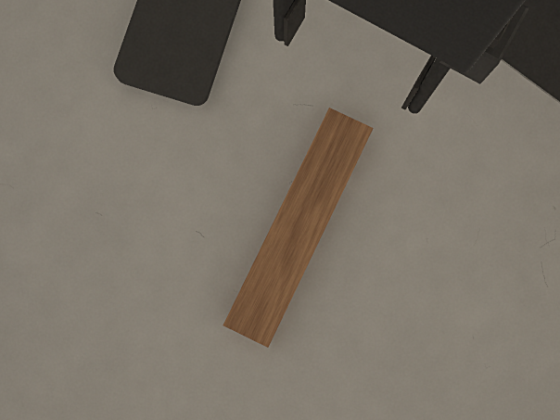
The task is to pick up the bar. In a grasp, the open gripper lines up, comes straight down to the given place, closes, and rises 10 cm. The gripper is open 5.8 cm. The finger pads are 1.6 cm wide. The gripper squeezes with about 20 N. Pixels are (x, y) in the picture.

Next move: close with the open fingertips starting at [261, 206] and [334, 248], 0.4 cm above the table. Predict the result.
It's held firmly, and lifts cleanly.
